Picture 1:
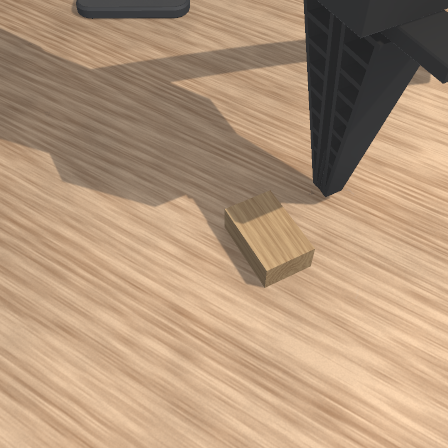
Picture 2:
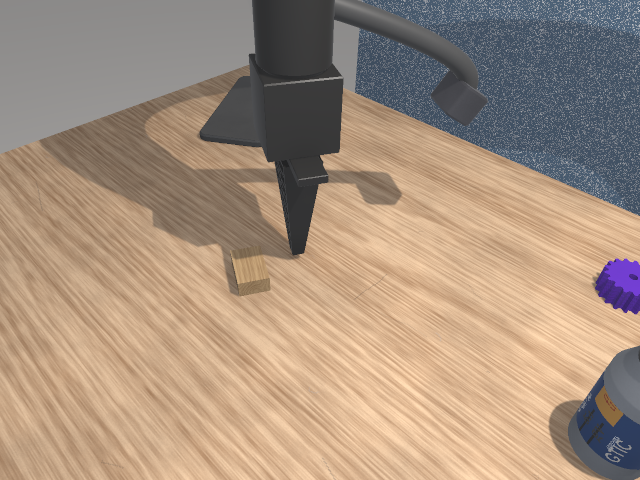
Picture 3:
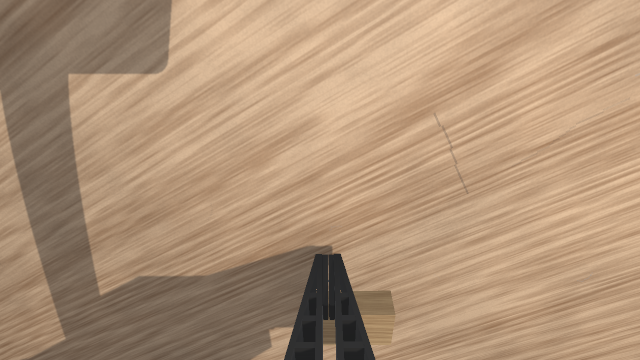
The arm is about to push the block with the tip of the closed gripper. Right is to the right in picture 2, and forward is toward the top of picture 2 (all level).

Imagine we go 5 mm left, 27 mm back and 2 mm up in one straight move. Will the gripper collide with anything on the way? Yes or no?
No
